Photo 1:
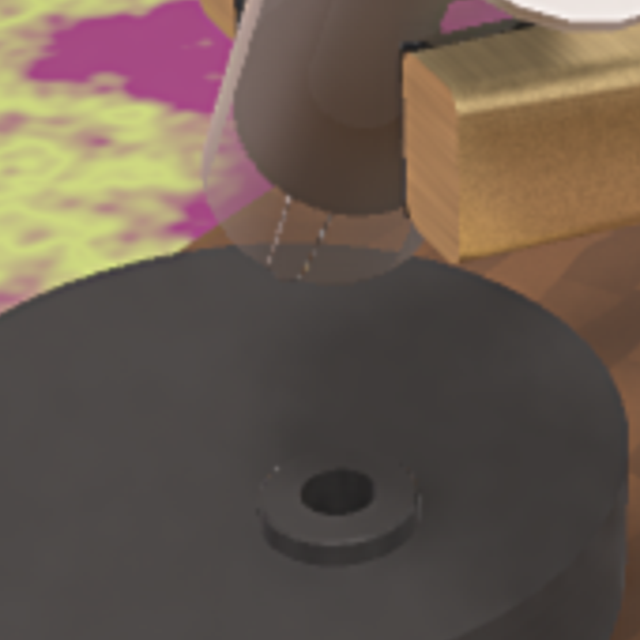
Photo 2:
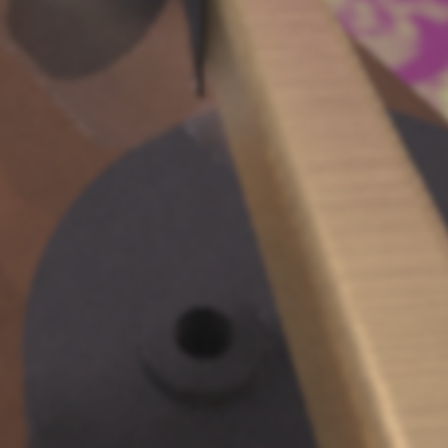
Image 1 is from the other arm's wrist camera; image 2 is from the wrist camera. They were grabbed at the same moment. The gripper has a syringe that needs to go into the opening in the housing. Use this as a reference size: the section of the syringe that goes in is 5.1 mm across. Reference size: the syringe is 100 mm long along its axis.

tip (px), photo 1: [287, 264]
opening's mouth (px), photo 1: [338, 492]
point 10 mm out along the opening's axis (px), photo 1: [334, 419]
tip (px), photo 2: [235, 157]
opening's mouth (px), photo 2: [203, 332]
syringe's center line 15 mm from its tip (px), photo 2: [174, 88]
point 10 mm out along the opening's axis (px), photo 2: [205, 279]
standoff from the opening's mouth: 0.0286 m
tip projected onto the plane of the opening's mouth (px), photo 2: [230, 313]
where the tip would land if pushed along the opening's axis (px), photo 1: [301, 480]
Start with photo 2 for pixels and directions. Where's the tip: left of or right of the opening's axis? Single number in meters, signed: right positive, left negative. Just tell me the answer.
0.0036
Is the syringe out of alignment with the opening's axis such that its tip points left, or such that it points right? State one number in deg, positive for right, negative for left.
34
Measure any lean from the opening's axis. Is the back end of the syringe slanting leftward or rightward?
It slants leftward.
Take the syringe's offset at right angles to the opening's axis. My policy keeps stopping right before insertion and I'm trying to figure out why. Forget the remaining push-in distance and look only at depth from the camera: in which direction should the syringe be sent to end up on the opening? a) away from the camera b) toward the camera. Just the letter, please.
b
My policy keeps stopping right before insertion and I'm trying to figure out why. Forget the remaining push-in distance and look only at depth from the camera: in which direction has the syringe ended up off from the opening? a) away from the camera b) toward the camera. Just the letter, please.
a
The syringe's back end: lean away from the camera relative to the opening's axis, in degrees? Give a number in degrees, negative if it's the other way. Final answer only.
-6
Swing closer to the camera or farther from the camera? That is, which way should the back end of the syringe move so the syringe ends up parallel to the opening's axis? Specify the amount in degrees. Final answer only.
6° farther
